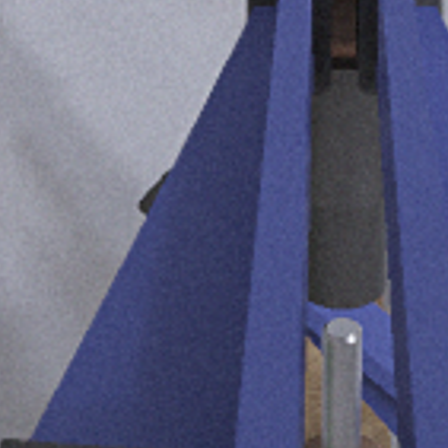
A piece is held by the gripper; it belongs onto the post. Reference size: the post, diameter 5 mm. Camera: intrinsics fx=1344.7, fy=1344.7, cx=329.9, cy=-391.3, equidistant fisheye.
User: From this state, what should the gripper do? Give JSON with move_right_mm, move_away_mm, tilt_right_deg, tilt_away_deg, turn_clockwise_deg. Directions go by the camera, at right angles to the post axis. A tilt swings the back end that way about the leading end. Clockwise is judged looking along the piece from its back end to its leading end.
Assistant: {"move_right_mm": 0.1, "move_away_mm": -0.2, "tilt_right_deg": 0, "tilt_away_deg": 0, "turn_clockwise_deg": 0}
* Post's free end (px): x=342, y=327
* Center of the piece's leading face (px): x=341, y=282
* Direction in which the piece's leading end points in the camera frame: [0.00, 0.98, 0.20]
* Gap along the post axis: 0.008 m
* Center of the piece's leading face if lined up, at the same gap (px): x=342, y=283
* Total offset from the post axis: 0.000 m
